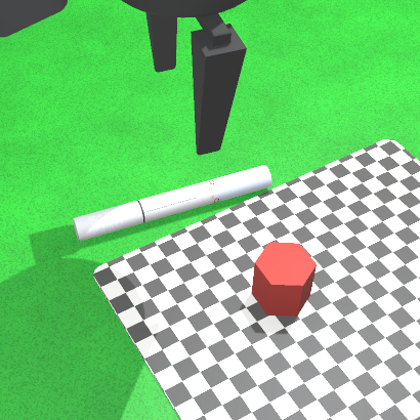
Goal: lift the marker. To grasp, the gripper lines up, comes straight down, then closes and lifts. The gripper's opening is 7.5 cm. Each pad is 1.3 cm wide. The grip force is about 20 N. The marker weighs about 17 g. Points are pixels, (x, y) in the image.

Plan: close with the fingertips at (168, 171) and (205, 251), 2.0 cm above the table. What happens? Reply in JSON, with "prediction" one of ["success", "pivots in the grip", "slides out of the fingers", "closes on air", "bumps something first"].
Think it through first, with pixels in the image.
Way in: clear.
Between the pads: nothing. They close 0.4 cm short of it.
Answer: {"prediction": "closes on air"}
